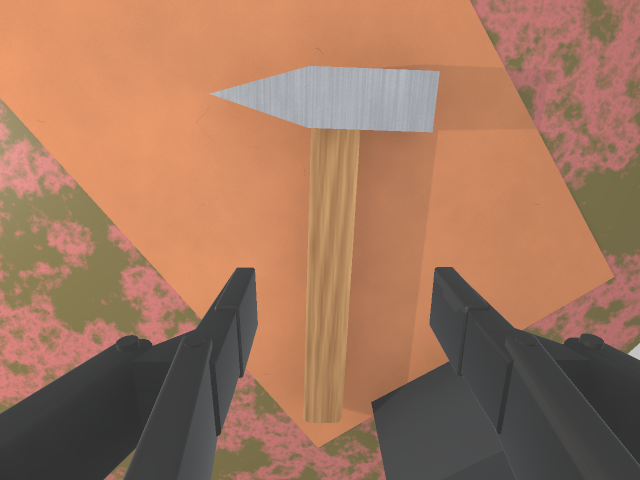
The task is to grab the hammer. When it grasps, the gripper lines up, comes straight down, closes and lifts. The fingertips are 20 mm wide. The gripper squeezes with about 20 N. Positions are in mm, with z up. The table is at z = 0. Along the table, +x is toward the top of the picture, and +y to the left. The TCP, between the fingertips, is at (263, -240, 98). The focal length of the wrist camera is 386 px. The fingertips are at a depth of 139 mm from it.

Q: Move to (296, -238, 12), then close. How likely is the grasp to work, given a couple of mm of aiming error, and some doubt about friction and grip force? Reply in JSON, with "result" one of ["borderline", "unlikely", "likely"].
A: {"result": "likely"}

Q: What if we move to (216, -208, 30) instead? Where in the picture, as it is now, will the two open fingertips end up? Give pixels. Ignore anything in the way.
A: (221, 321) and (333, 321)
